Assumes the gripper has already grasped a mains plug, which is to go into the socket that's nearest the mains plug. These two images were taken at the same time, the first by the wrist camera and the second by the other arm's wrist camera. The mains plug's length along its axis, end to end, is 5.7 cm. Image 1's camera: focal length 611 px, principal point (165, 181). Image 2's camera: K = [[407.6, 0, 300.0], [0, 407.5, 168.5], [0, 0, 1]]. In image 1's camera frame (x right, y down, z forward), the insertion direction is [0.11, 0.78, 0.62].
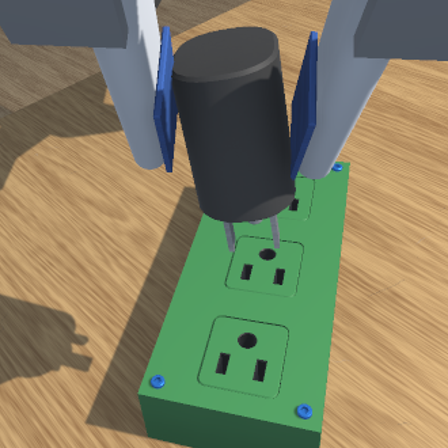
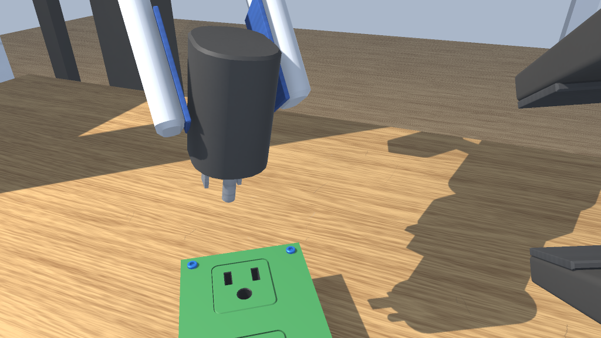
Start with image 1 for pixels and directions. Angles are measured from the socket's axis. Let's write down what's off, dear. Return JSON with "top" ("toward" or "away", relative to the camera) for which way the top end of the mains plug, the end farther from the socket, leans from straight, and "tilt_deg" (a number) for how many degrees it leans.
{"top": "away", "tilt_deg": 6}
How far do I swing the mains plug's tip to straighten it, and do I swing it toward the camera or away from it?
6°, away from the camera
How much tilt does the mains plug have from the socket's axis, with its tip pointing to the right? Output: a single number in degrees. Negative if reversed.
+7
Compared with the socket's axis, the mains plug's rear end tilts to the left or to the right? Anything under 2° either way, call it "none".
left
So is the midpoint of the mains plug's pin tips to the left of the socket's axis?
no
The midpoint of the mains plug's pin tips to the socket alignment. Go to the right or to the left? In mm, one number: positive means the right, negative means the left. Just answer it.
-4.7
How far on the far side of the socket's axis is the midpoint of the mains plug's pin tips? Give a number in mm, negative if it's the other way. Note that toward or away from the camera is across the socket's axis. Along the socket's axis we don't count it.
+3.3
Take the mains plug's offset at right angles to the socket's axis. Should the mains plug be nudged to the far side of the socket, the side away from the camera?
No
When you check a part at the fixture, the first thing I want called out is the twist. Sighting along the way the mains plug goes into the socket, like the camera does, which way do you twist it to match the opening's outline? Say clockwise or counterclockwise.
clockwise
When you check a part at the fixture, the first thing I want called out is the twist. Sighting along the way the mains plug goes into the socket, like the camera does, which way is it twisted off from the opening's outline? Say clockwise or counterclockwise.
counterclockwise
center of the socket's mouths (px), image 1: (244, 354)
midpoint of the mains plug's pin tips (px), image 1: (255, 232)
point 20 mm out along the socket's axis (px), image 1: (242, 316)
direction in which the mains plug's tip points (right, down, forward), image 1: [0.21, 0.83, 0.52]
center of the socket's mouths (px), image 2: (242, 284)
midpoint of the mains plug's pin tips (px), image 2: (224, 190)
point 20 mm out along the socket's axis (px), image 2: (239, 250)
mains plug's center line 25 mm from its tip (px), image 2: (228, 132)
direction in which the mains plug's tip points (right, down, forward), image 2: [-0.15, 0.84, 0.53]
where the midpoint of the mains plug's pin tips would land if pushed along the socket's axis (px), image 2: (235, 292)
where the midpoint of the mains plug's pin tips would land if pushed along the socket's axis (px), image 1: (257, 346)
